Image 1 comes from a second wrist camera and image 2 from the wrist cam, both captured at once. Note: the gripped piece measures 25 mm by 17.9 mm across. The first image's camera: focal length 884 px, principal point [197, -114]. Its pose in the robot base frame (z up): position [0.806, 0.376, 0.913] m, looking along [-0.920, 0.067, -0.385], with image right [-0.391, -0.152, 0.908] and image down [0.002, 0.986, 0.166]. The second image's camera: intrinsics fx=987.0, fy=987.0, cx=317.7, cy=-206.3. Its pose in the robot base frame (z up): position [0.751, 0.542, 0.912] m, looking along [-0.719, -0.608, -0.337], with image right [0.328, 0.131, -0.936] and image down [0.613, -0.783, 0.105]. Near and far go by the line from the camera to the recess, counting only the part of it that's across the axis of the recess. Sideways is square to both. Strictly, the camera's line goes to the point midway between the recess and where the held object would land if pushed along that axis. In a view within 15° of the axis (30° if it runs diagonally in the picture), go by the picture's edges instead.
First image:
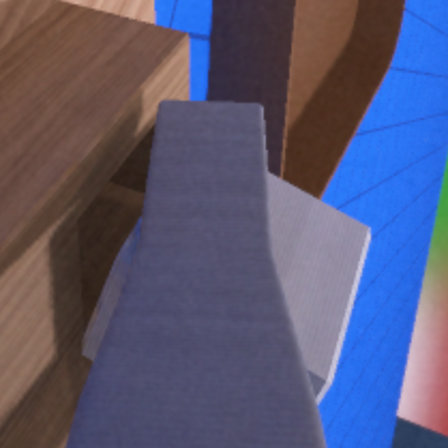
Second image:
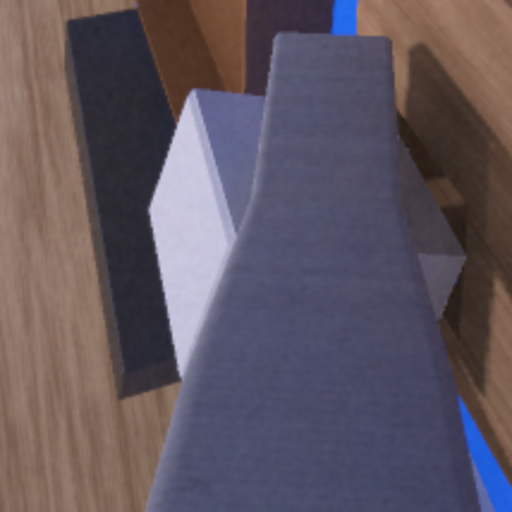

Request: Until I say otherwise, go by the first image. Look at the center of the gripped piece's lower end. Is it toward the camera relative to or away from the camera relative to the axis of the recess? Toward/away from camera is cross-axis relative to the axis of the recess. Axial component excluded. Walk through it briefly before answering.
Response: The first image: leading end at [138, 234], recess at [131, 210]
The second image: leading end at [401, 238], recess at [412, 198]
Let g be the gap along the axis, d the offset away from the first image's camera, and s the offset downward in the first image
s ≈ 2.5 mm
In the first image it looks 1.9 mm out along the axis: 0.93 g + 0.37 d = 1.9
In the second image it looks 4.0 mm across the axis (down is positive): -1.0 d + 0.02 s = 4.0
Solving: g = 3.6 mm, d = -4.0 mm
So: Toward
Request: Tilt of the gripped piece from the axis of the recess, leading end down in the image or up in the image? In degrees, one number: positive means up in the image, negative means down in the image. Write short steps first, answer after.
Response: Leading end at [138, 234]
20 mm back along its center line: [275, 313]
If it were straight, that would be at [282, 286]
The difference has a component of 29.5 px down in the image
At about 8.67 px/mm, that's 29.5 / 8.67 = 3.4 mm
Its back end leans asin(3.4 / 20) = 10° that way, so its leading end points up in the image
So: 10
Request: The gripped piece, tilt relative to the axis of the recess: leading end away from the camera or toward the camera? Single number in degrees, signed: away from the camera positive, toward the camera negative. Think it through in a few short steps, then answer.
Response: If it were straight, the gripped piece would be seen about 69° from end-on
It's seen about 86° from end-on
Its back end leans 86 - 69 = 17° away from the camera, so its leading end points toward the camera
So: -17
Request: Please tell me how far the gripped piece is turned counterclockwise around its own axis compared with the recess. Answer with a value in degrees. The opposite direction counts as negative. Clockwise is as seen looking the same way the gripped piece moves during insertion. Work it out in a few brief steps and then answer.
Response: Across its leading end, its midline runs from [98, 300] to [172, 178]
Matched to the recess, that would run from [97, 303] to [173, 176]
So it's rolled about 2° clockwise
So: -2
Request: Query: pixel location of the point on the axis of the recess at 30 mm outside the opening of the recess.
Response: [342, 284]
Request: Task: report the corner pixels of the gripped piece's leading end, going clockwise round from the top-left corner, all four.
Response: [189, 137], [155, 217], [80, 342], [116, 256]
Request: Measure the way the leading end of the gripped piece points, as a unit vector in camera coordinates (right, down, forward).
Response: [-0.88, -0.43, 0.19]
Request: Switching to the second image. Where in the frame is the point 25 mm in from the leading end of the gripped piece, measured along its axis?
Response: [204, 226]
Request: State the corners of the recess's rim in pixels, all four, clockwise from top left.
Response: [372, 74], [468, 206], [458, 340], [368, 191]
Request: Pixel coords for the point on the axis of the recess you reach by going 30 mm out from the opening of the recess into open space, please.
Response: [176, 261]
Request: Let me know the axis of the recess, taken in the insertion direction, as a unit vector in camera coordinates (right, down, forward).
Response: [0.94, -0.11, 0.34]
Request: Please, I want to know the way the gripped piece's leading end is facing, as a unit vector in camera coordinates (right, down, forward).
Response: [0.90, 0.22, 0.37]
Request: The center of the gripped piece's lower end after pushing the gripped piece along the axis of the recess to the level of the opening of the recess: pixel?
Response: [428, 230]
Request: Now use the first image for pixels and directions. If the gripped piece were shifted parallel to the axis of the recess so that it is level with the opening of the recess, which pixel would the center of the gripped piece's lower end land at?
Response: [114, 225]
